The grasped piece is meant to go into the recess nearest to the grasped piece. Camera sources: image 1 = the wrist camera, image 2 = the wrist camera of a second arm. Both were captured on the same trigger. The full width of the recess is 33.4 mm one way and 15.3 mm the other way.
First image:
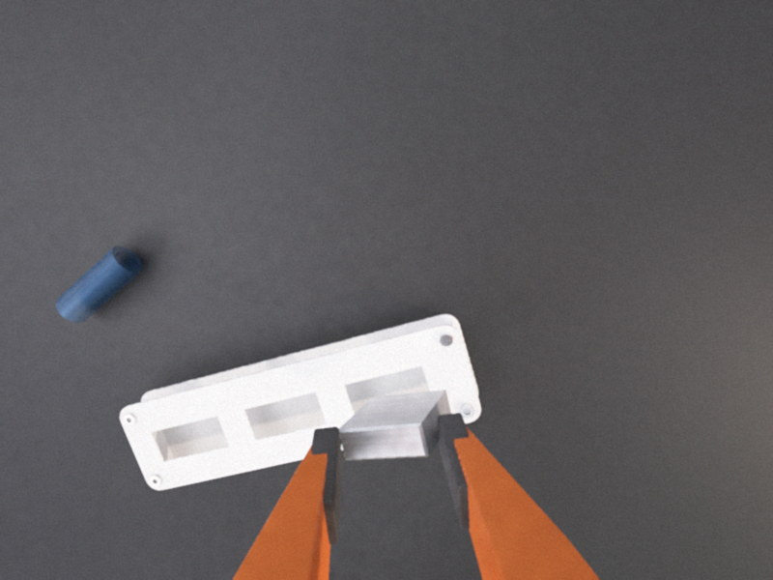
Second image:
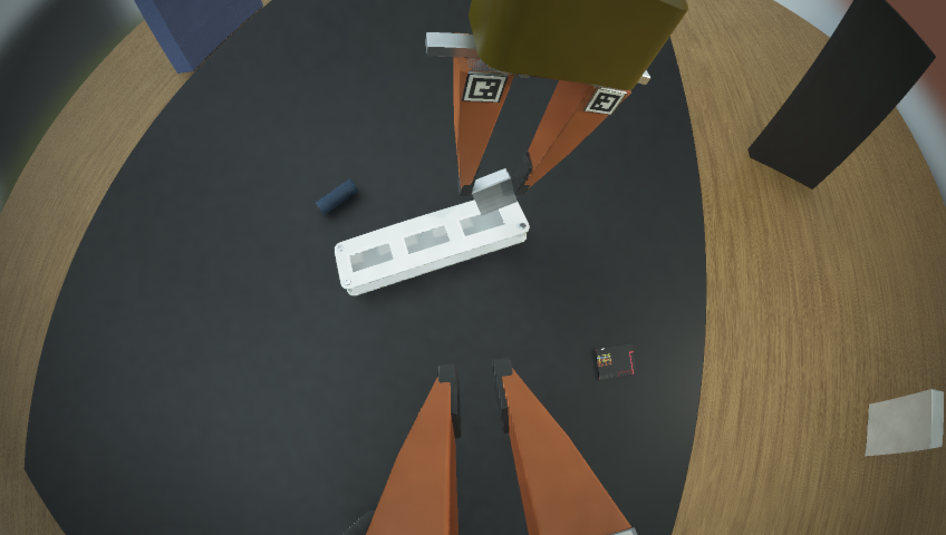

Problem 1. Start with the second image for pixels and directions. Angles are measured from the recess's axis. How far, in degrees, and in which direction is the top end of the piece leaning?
15° to the left
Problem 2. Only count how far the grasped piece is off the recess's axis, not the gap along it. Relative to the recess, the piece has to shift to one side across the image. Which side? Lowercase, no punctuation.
left
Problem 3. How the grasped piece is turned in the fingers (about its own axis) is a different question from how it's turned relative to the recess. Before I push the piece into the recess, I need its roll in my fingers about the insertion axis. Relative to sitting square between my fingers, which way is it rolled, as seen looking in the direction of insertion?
Counterclockwise
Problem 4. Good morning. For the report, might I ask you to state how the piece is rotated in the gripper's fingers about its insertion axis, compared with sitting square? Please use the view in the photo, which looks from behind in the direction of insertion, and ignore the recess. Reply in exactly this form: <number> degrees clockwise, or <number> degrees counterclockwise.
8 degrees counterclockwise
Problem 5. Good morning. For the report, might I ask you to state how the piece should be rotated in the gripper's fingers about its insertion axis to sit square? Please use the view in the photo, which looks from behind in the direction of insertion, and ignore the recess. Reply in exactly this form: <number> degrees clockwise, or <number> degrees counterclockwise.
8 degrees clockwise
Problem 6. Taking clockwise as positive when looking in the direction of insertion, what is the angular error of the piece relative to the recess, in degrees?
3°
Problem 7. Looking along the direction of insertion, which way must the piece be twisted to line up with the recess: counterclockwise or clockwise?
counterclockwise
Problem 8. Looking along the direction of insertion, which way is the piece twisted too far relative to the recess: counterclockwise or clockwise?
clockwise
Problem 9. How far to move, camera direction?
5.6 mm toward the camera.
